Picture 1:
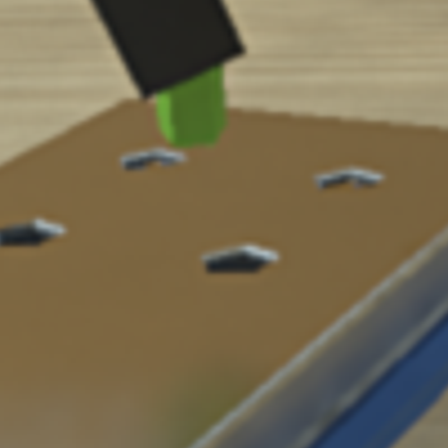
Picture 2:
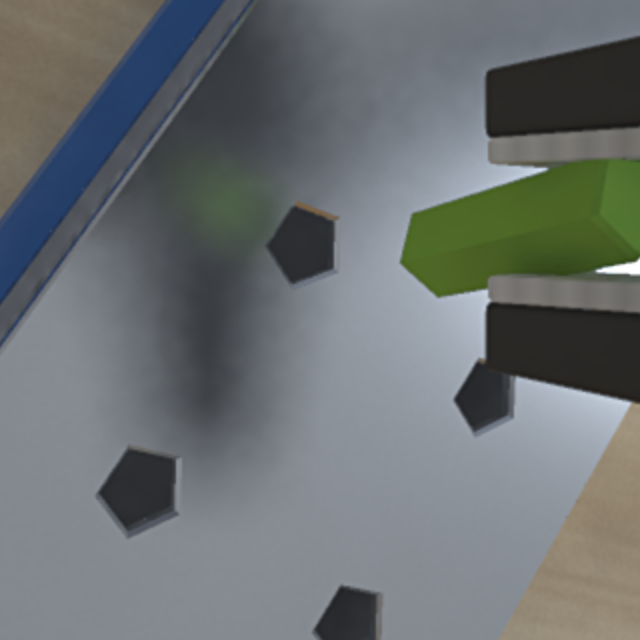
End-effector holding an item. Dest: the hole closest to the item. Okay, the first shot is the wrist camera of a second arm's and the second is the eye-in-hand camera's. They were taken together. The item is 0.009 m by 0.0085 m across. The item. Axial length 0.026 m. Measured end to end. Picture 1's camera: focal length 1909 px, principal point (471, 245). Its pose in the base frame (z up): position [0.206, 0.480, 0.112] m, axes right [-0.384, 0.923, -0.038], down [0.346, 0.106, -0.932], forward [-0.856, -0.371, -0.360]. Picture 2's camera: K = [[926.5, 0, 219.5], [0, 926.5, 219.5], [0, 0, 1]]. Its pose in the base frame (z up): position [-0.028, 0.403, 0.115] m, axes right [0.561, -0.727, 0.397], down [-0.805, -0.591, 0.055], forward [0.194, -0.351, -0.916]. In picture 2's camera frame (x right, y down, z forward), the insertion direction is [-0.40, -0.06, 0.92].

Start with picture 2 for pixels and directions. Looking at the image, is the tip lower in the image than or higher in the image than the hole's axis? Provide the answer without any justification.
higher
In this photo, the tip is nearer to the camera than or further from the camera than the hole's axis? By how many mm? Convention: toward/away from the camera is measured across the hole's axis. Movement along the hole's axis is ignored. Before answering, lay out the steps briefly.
Picture 2: tip at (432, 252), hole at (307, 245)
Picture 1: tip at (193, 133), hole at (237, 260)
Let g be the gap along the axis, d the offset away from picture 2's camera, and s the offset downward in picture 2
s ≈ -1.3 mm
In picture 2 it looks 12.8 mm out along the axis: 0.49 g + 0.87 d + 0.01 s = 12.8
In picture 1 it looks 17.1 mm out along the axis: 0.93 g + 0.02 d + 0.36 s = 17.1
Solving: g = 18.8 mm, d = 4.1 mm
=> further, 4.1 mm
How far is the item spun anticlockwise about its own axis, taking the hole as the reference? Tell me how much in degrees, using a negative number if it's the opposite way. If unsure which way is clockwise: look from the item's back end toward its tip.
13
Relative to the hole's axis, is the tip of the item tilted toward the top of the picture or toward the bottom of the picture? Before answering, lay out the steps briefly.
Tip at (432, 252)
20 mm back along its center line: (578, 217)
If it were straight, that would be at (579, 274)
The difference has a component of 56.3 px toward the top of the picture
At about 12.03 px/mm, that's 56.3 / 12.03 = 4.7 mm
Its back end leans asin(4.7 / 20) = 14° that way, so its tip points toward the bottom of the picture
=> down
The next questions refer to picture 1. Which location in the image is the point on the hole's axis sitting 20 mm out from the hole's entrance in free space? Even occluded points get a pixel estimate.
(225, 119)
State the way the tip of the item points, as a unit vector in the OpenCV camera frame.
[-0.01, 0.82, 0.57]
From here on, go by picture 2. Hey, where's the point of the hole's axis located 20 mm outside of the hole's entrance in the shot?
(404, 261)
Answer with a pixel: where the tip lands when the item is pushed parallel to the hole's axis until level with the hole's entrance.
(338, 239)
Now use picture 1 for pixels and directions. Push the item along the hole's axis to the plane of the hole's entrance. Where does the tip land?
(206, 266)
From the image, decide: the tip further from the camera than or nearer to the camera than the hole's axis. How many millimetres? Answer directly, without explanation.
nearer, 1.1 mm
